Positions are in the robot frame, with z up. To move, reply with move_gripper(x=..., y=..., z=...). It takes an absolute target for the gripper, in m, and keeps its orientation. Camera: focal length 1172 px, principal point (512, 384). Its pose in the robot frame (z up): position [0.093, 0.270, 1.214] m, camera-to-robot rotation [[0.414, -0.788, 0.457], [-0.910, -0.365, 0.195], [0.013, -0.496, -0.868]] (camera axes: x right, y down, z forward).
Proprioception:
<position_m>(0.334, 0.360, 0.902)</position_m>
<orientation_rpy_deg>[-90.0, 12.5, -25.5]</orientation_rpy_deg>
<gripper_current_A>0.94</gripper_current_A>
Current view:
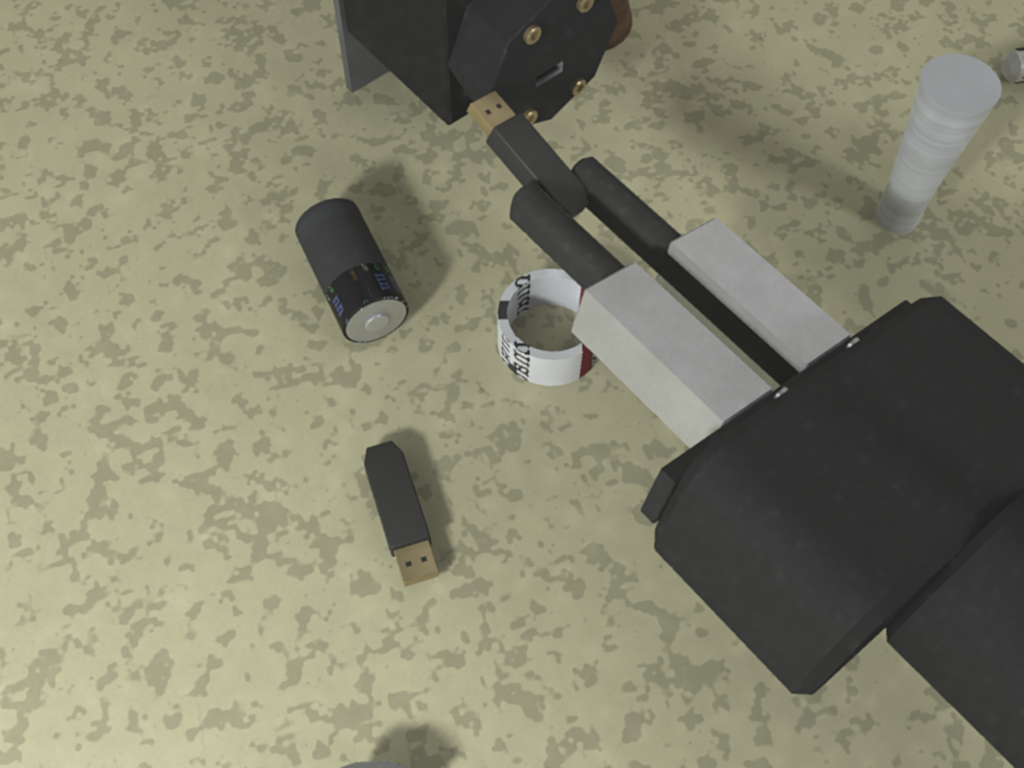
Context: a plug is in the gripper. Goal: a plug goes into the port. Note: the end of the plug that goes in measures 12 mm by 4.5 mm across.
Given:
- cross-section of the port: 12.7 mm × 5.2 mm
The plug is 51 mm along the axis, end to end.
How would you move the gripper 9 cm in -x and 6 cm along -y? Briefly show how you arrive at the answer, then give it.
Now at (0.334, 0.360, 0.902)
Move by (-0.090, -0.060, 0.000)
x: 0.334 - 0.090 = 0.244
y: 0.360 - 0.060 = 0.300
z: 0.902 + 0.000 = 0.902
So: move_gripper(x=0.244, y=0.300, z=0.902)

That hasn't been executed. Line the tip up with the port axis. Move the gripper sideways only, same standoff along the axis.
move_gripper(x=0.365, y=0.345, z=0.890)
